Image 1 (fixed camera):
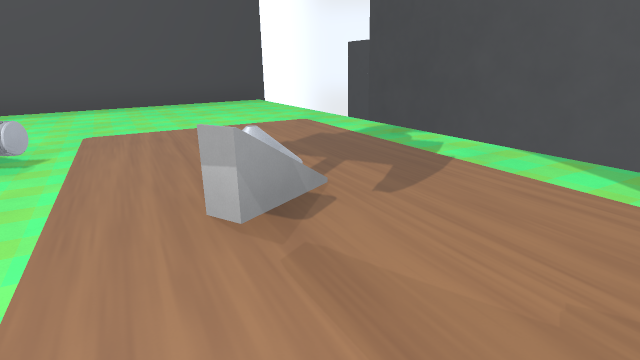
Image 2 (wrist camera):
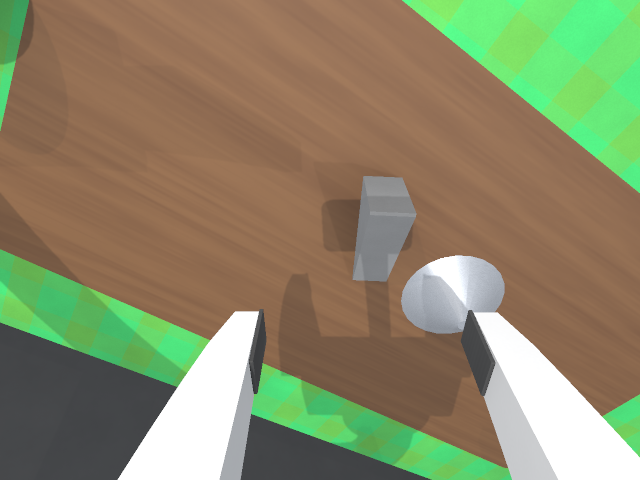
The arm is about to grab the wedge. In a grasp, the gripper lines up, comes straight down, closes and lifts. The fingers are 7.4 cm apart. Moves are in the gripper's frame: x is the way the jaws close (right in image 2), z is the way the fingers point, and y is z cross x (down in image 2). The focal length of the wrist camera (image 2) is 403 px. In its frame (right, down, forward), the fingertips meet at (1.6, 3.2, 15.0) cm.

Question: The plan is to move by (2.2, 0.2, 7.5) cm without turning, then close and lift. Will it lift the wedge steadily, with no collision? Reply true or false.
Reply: true

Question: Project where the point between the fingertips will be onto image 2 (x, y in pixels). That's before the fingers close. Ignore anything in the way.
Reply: (393, 227)

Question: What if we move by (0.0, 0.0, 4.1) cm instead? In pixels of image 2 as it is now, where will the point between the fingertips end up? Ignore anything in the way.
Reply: (357, 261)

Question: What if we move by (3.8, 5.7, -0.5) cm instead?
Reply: (444, 428)
